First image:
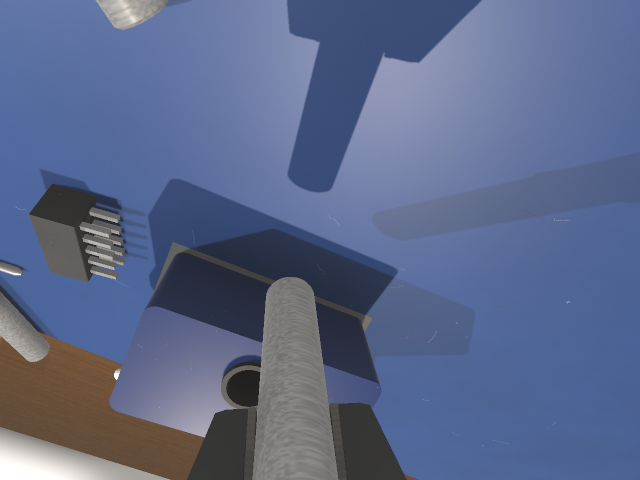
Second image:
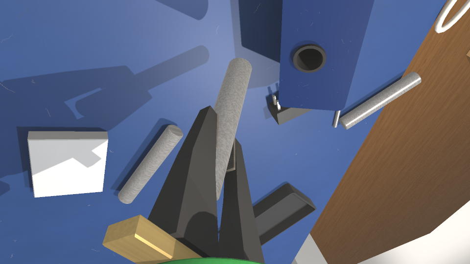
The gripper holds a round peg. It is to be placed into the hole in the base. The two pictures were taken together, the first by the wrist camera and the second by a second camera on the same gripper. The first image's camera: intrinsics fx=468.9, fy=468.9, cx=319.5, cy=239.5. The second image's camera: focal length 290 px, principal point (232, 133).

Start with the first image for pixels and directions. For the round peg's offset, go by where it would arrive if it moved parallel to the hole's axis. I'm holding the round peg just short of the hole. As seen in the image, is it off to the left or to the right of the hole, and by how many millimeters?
To the right, 13 mm

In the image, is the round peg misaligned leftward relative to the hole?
No

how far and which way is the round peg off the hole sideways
13 mm right

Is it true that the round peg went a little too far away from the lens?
No
